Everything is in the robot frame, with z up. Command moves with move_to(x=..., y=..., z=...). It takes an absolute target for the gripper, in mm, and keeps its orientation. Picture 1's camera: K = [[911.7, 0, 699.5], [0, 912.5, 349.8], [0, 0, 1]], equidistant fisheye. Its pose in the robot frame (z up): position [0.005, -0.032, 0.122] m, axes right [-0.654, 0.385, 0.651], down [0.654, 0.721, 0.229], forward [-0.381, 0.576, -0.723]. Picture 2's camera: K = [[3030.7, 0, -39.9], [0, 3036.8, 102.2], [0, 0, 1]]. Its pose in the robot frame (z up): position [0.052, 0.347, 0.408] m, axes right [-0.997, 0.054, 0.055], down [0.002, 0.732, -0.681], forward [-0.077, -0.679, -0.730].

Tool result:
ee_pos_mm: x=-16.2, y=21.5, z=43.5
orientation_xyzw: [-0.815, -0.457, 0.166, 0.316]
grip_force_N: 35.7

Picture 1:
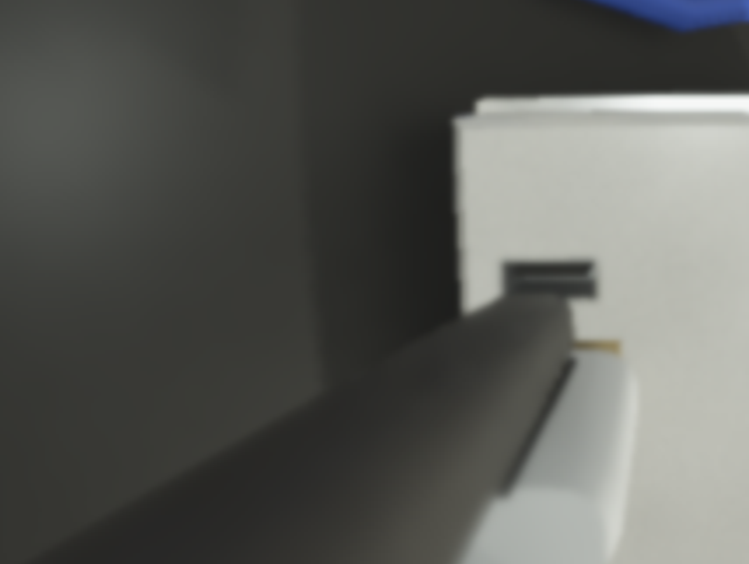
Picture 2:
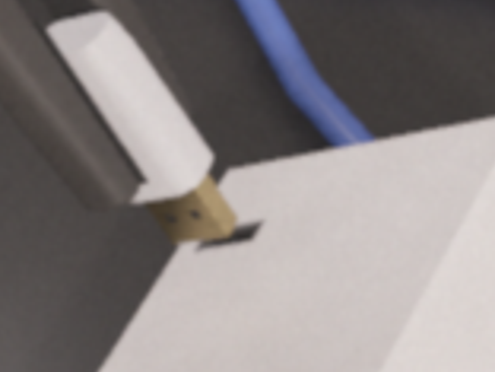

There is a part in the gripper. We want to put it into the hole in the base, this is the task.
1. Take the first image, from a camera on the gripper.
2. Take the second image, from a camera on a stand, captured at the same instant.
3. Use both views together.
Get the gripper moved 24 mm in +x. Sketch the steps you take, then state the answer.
Now at x=-16.2, y=21.5, z=43.5
Move by x=24.0, y=0.0, z=0.0
x: -16.2 + 24.0 = 7.8
y: 21.5 + 0.0 = 21.5
z: 43.5 + 0.0 = 43.5
Answer: move_to(x=7.8, y=21.5, z=43.5)

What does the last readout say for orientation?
[-0.815, -0.457, 0.166, 0.316]
